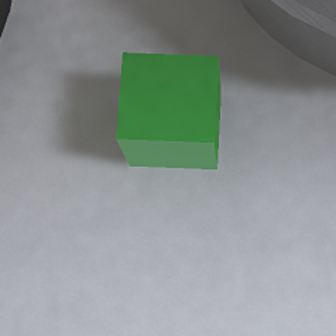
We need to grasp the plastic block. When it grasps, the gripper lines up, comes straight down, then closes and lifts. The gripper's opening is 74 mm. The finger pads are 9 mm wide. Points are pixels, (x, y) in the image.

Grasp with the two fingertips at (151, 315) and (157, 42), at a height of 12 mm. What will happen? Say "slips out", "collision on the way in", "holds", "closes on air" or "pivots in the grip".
holds
